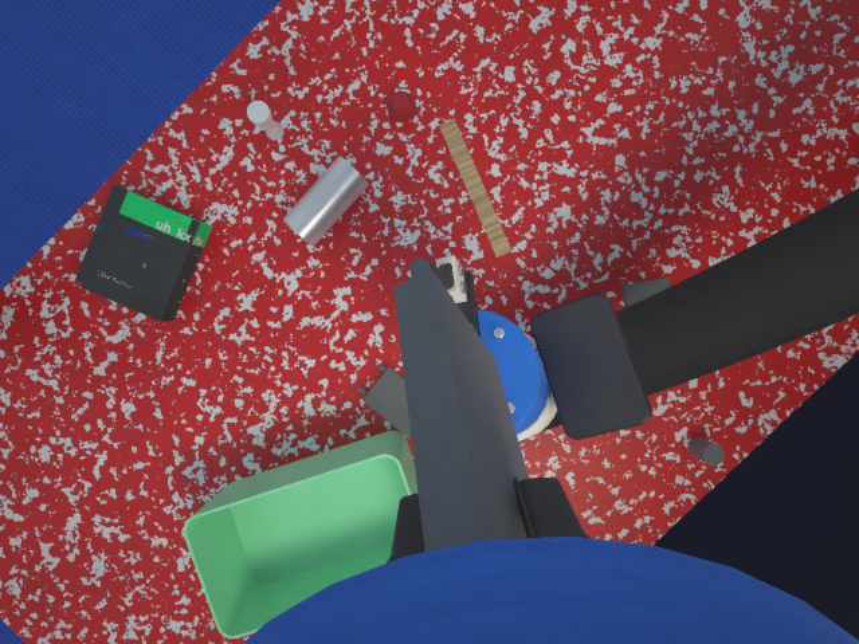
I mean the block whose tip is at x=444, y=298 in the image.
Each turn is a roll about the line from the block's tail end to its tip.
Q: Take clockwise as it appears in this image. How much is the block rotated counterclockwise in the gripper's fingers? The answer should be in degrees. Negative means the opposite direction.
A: 19
